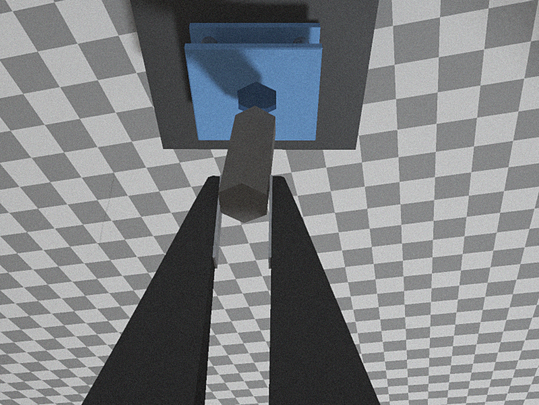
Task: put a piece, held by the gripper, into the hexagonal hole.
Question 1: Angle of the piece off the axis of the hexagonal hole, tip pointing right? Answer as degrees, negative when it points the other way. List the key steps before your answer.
Tip at (255, 125)
30 mm back along its center line: (244, 194)
If it were straight, that would be at (251, 202)
The difference has a component of 7.5 px left
At about 4.0 px/mm, that's 7.5 / 4.0 = 1.9 mm
Its back end leans asin(1.9 / 30) = 4° that way, so its tip points right
Final answer: 4

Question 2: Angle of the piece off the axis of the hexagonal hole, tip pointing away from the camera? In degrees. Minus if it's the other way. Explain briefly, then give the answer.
Tip at (255, 125)
30 mm back along its center line: (244, 194)
If it were straight, that would be at (251, 202)
The difference has a component of 6.8 px towards the camera
At about 2.68 px/mm, that's 6.8 / 2.68 = 2.5 mm
Its back end leans asin(2.5 / 30) = 5° that way, so its tip points away from the camera
Final answer: 5

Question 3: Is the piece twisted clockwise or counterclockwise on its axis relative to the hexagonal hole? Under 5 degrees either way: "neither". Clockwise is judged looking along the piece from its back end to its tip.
neither
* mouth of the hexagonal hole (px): (256, 100)
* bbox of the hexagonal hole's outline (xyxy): [237, 82, 276, 116]
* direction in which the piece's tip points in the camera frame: [0.07, -0.68, 0.73]
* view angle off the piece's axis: 35 degrees
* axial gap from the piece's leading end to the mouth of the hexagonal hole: 12.0 mm
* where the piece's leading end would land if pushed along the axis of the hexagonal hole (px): (256, 100)
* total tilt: 6 degrees
